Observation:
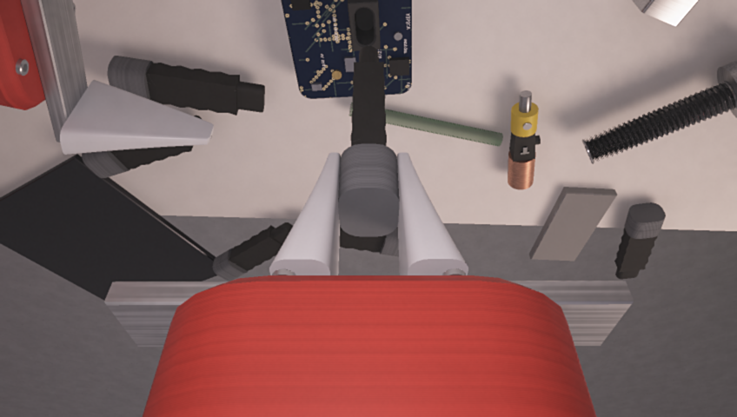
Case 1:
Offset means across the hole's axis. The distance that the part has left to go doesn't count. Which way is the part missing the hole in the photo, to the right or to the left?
It's missing it to the right.
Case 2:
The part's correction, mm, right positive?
-1.8 mm
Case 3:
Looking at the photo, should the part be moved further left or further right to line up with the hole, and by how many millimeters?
Further left, 1.8 mm
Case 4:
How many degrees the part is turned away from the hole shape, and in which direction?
4° clockwise
